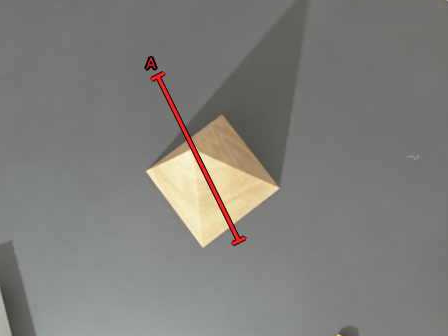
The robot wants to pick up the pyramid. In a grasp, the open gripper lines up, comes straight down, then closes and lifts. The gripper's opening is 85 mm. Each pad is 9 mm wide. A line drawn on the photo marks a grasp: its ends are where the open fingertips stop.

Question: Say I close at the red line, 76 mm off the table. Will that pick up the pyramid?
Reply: Yes.
